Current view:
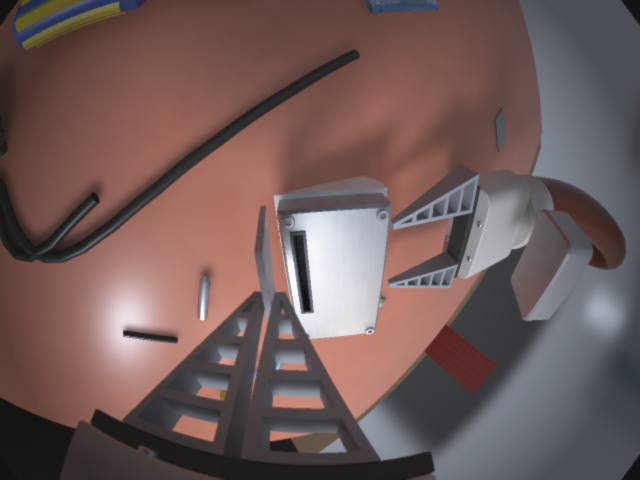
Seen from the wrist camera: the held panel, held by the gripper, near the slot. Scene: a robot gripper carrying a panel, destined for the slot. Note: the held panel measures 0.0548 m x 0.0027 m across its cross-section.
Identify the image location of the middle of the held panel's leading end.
(268, 257)
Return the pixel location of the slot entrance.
(303, 278)
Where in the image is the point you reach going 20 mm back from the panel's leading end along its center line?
(268, 283)
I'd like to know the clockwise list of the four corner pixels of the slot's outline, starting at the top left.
(294, 236), (301, 235), (310, 311), (304, 311)
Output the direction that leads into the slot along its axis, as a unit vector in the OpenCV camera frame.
[-0.07, -0.50, 0.86]
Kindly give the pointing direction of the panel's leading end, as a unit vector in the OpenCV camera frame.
[-0.17, -0.49, 0.85]
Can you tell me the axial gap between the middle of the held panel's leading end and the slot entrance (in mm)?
9.2
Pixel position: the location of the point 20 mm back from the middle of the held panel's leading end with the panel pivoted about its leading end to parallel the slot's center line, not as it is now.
(263, 283)
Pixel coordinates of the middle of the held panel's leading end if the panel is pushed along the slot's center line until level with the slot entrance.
(270, 247)
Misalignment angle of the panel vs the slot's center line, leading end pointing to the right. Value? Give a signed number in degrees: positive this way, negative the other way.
-5.9
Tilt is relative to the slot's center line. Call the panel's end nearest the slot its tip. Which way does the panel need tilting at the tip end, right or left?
Right
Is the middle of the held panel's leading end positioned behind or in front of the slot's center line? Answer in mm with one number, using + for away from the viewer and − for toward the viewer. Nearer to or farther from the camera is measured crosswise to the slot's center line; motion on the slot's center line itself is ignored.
-19.3
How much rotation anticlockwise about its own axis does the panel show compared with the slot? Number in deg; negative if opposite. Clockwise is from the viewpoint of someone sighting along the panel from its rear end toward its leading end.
-3.8
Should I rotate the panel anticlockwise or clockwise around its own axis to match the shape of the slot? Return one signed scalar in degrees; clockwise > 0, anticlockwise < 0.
-3.8
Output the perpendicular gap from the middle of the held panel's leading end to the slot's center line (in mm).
27.1
